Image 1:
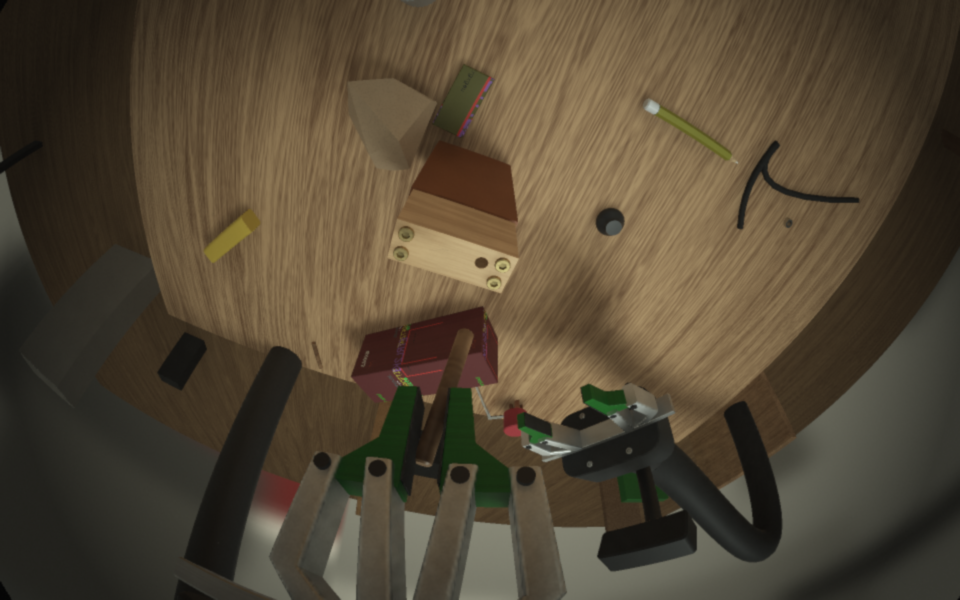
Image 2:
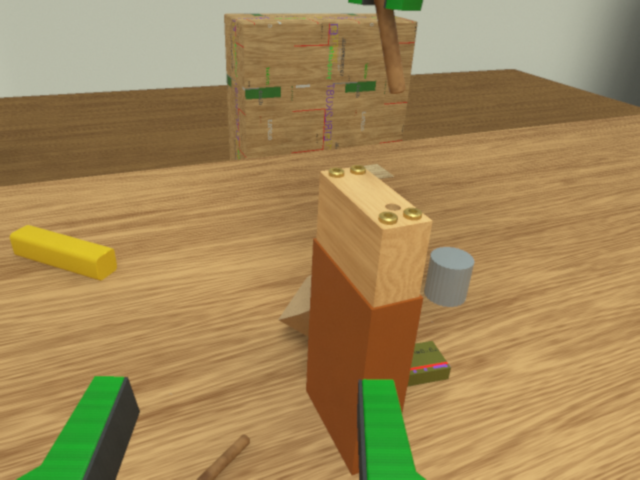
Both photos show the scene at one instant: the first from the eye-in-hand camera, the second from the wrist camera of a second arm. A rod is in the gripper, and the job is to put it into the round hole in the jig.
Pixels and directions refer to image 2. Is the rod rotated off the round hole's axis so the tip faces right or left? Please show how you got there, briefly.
Tip at (397, 92)
20 mm back along its center line: (388, 30)
If it were straight, that would be at (405, 29)
The difference has a component of 17.1 px left
At about 3.14 px/mm, that's 17.1 / 3.14 = 5.4 mm
Its back end leans asin(5.4 / 20) = 16° that way, so its tip points right
Answer: Right
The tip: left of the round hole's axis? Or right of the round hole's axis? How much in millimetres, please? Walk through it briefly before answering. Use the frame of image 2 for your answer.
Tip at (397, 92), round hole at (393, 207)
Gap along the axis ≈ 42.1 mm
Pushed straight in, it lands at (384, 204)
Its miss has a component of 9.3 px left
Scale that way ≈ 2.67 px/mm
Offset = 9.3 / 2.67 = 3.5 mm
Answer: Left, 3.5 mm
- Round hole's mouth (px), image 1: (481, 262)
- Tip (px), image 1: (466, 332)
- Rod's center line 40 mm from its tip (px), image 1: (429, 441)
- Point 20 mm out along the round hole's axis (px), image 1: (479, 291)
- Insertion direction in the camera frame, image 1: [0.02, -0.63, 0.78]
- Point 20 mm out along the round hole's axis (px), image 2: (399, 156)
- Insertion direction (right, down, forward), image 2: [-0.05, 0.87, 0.50]
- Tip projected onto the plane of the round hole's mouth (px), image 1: (472, 264)
